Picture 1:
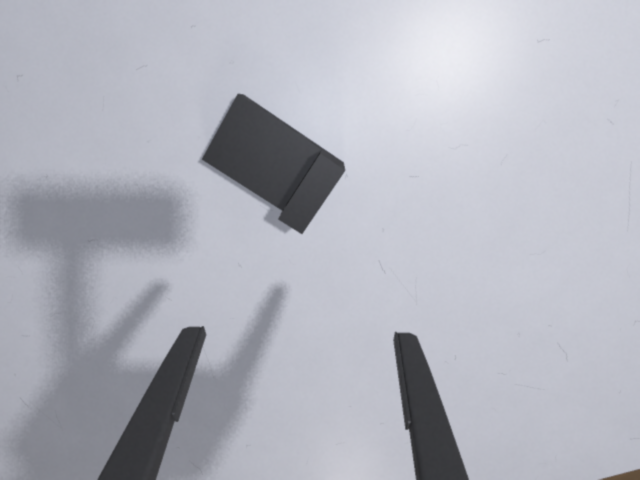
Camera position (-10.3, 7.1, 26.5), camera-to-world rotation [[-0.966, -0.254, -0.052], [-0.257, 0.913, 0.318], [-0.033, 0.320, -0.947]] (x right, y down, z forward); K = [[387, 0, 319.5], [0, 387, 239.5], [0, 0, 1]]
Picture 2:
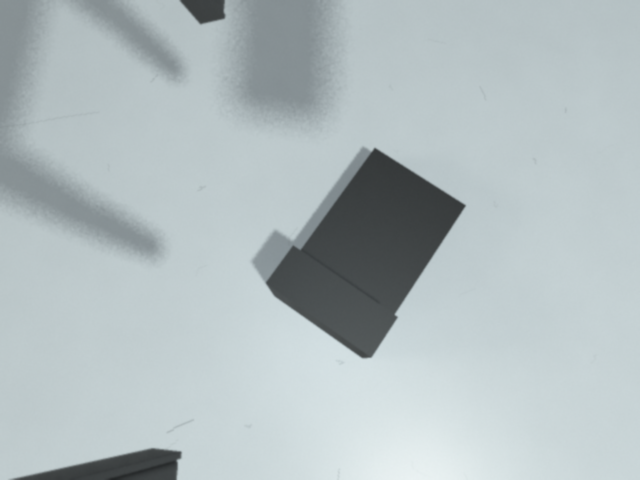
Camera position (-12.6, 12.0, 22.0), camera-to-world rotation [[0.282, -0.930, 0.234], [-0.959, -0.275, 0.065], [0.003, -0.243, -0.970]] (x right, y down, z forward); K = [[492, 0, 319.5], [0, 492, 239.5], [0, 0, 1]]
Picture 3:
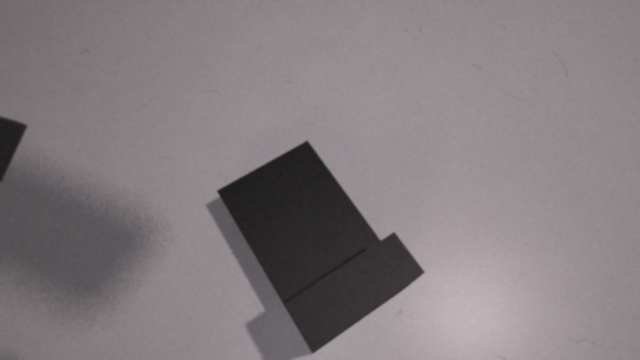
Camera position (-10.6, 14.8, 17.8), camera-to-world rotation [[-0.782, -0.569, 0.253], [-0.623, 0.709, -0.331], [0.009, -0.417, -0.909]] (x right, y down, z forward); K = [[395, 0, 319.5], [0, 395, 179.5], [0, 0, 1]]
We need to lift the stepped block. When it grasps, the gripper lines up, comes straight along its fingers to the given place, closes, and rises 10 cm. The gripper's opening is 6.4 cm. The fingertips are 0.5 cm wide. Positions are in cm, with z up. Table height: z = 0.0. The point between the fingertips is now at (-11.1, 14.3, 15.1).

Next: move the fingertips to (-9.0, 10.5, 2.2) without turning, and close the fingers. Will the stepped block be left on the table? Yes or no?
No

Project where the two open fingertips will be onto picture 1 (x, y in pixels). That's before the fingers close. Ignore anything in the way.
(246, 159) and (349, 160)

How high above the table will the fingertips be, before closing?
2.2 cm
